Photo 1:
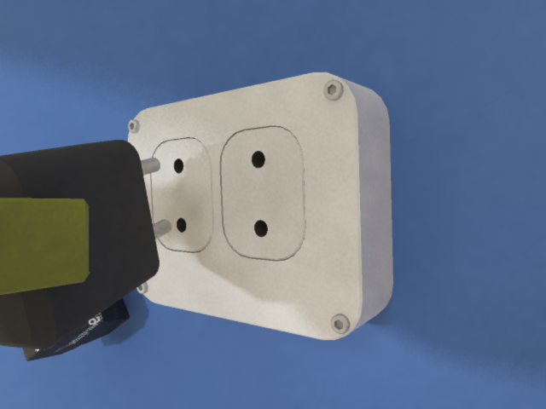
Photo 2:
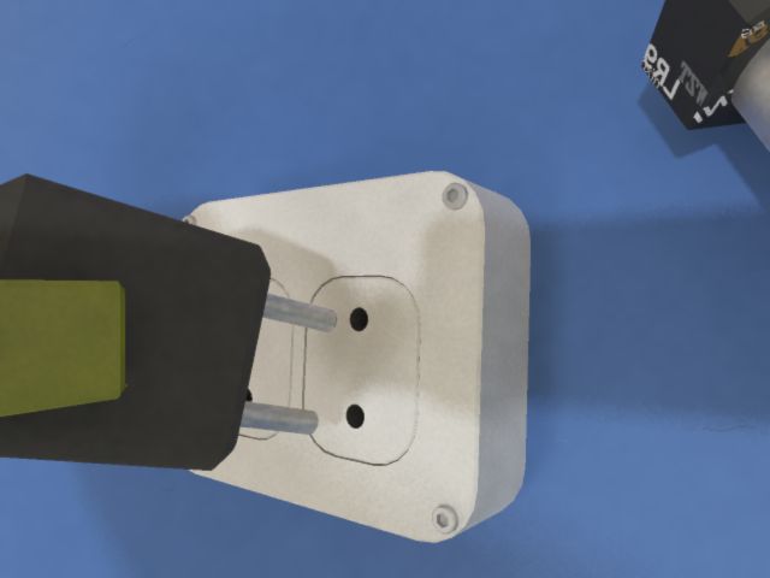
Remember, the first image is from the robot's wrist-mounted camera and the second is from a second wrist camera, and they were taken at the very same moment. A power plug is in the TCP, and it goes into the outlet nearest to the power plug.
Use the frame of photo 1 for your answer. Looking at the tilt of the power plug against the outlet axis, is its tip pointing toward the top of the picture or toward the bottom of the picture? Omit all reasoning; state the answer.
up
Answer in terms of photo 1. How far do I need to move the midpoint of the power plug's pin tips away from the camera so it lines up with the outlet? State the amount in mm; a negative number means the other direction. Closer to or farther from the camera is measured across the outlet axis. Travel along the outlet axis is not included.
1.2
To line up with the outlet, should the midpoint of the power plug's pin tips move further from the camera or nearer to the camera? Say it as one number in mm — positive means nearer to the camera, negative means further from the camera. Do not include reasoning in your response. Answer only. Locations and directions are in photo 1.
-1.2
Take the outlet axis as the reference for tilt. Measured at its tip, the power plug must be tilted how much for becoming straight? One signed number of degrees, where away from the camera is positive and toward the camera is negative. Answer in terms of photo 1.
-17.0°
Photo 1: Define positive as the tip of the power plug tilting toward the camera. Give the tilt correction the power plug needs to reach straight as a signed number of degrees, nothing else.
17.0
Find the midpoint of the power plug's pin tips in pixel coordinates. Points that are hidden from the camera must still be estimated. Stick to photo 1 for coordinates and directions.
(160, 195)
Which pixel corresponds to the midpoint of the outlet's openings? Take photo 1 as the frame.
(180, 195)
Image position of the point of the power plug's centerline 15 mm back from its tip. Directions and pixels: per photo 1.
(129, 207)
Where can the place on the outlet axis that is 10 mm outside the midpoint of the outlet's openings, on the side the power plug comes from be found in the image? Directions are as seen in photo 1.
(154, 197)
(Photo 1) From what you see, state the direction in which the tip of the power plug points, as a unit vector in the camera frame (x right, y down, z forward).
[0.32, -0.24, 0.92]
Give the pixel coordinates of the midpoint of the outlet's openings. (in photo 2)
(357, 367)
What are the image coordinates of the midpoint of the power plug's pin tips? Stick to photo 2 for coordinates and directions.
(323, 371)
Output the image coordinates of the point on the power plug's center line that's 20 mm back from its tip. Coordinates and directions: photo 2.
(222, 352)
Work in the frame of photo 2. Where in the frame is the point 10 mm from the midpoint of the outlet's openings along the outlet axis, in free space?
(322, 370)
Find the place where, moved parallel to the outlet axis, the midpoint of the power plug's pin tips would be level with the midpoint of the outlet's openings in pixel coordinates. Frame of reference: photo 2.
(352, 369)
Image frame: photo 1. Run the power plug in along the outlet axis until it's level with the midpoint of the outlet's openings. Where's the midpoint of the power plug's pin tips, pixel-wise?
(182, 194)
